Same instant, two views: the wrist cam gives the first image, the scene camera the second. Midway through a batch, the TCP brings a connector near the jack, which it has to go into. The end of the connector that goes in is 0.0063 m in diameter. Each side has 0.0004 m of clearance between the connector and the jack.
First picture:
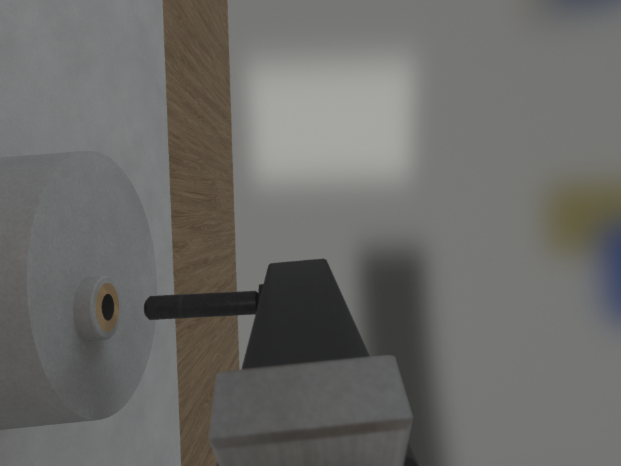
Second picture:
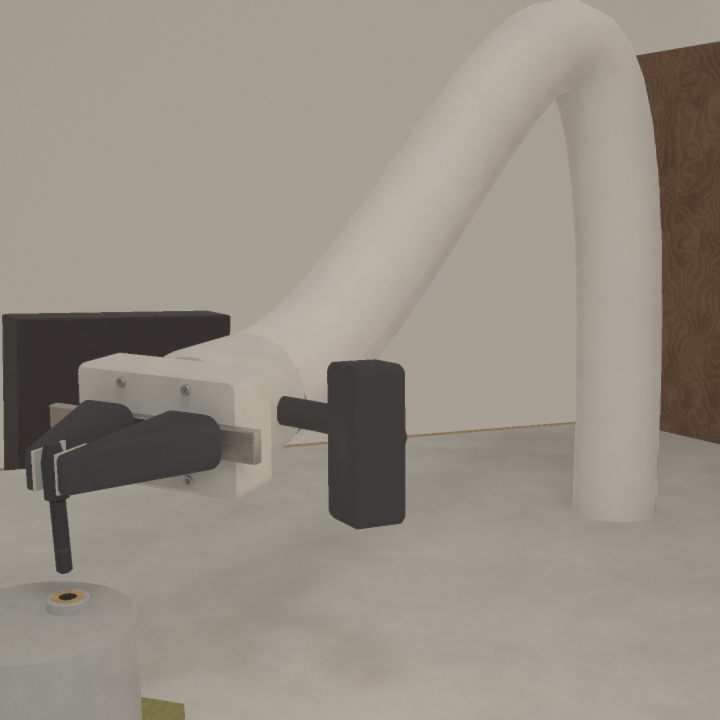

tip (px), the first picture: (146, 308)
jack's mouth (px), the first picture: (108, 307)
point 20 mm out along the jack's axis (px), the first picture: (183, 300)
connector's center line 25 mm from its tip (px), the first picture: (241, 303)
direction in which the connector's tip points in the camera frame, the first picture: [-1.00, 0.04, -0.07]
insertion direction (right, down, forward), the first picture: [-1.00, 0.09, -0.04]
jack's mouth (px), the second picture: (67, 596)
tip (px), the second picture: (64, 571)
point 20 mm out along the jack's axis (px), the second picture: (65, 548)
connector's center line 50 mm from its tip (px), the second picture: (52, 447)
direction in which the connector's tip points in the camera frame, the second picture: [0.05, 0.98, 0.17]
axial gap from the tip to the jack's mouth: 9.9 mm
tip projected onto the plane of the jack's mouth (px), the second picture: (66, 595)
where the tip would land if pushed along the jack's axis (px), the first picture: (109, 311)
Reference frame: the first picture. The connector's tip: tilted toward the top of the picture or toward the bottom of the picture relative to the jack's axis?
up
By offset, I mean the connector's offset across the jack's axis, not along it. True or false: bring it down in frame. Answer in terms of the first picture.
False
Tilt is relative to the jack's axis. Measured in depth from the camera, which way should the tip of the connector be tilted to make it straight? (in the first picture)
Away from the camera
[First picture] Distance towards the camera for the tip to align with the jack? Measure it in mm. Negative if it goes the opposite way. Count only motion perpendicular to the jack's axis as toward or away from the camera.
0.5
